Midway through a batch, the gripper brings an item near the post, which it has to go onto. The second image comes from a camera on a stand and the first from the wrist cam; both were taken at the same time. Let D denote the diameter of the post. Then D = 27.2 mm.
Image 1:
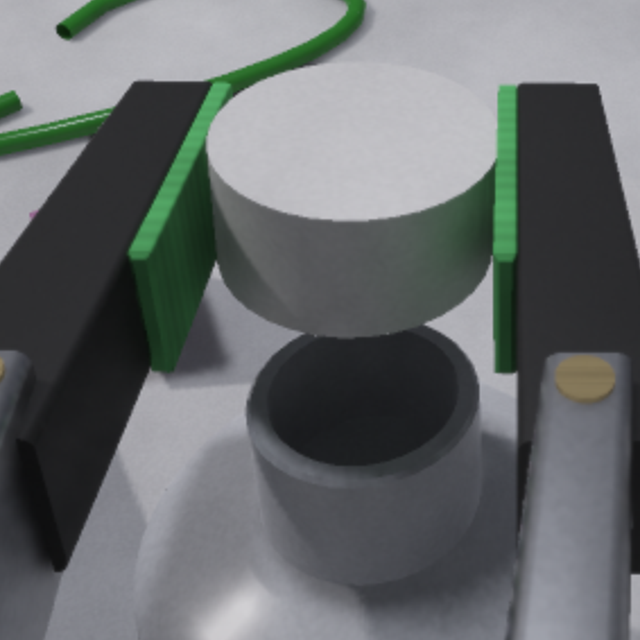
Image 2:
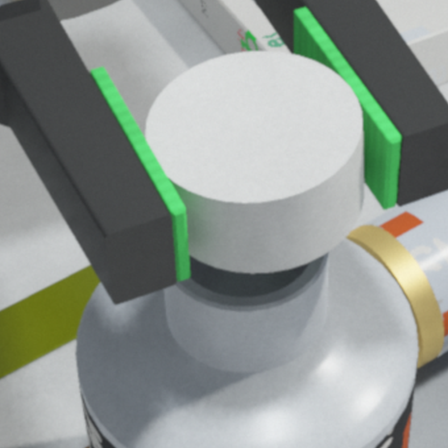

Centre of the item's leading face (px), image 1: (357, 243)
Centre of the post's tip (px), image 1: (363, 390)
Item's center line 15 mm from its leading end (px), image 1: (356, 133)
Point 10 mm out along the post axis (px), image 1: (358, 325)
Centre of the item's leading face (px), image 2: (261, 195)
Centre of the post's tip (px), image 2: (245, 244)
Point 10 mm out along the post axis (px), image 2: (243, 201)
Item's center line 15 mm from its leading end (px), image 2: (254, 124)
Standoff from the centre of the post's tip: 16.8 mm
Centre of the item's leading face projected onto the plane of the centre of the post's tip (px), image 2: (262, 268)
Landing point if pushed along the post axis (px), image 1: (366, 355)
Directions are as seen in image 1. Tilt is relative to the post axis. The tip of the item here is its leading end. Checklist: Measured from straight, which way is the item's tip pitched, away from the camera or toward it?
The tip is pitched 2° away from the camera.
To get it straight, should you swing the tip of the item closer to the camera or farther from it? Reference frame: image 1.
closer
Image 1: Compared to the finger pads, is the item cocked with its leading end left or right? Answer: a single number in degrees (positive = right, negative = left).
-3
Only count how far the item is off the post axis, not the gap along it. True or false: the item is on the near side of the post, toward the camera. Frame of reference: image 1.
False
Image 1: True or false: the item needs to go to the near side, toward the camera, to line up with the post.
True
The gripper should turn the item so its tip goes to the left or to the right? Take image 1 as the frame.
So the tip goes to the right.
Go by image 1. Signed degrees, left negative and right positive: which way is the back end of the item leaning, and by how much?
+3°
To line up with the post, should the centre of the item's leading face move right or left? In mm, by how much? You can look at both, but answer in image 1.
Left, 0.6 mm
